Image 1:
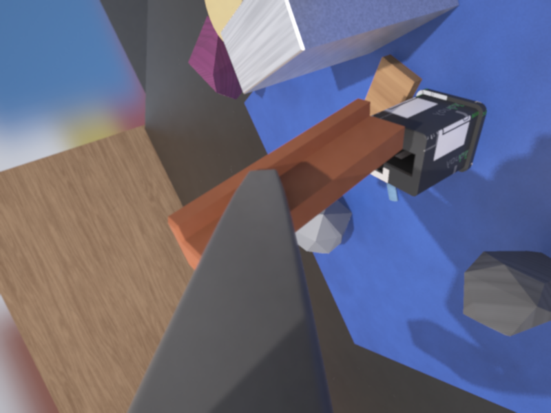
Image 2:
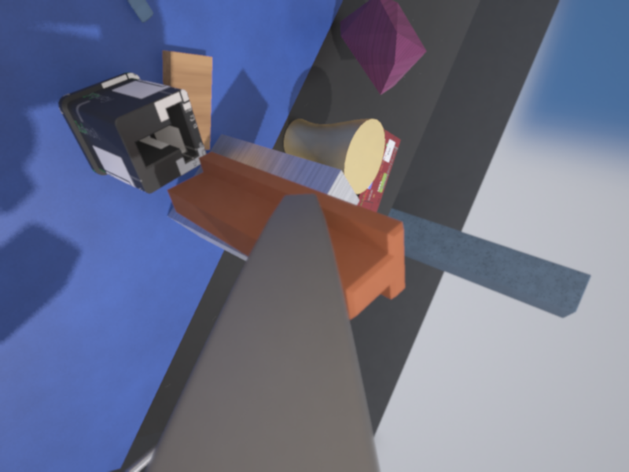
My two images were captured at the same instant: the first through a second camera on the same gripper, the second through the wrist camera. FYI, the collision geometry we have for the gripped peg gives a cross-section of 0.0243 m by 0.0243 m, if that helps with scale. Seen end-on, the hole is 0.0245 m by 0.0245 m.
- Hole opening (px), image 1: [392, 156]
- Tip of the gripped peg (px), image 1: [381, 128]
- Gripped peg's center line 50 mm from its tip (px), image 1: [303, 184]
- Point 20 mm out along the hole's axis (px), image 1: [363, 170]
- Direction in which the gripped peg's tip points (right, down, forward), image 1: [0.74, -0.53, 0.42]
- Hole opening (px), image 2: [166, 142]
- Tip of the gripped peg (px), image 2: [195, 187]
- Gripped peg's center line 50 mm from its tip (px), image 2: [266, 223]
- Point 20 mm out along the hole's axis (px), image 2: [197, 153]
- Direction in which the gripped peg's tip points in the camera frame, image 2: [-0.70, -0.33, 0.64]
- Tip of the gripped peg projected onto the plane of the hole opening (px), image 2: [179, 181]
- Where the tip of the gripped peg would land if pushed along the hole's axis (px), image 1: [397, 121]
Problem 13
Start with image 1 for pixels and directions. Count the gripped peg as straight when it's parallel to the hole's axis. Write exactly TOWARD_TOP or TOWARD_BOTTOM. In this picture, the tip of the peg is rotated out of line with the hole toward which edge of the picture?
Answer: TOWARD_TOP
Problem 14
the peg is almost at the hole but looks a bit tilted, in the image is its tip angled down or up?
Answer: its tip is angled up.
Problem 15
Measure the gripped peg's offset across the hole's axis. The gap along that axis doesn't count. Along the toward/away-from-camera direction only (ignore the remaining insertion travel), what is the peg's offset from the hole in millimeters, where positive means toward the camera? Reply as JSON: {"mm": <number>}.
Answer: {"mm": 13}
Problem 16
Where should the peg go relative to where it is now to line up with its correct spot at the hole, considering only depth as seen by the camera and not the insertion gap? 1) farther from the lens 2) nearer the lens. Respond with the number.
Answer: 1
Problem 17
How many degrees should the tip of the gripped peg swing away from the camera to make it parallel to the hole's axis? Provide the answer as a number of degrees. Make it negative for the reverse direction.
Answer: -2
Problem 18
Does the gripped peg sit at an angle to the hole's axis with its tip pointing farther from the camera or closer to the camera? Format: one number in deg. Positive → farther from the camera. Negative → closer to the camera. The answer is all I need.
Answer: 2
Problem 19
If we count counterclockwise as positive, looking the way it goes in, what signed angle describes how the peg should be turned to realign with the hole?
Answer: 2°
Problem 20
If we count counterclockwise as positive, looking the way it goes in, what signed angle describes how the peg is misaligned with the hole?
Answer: -2°
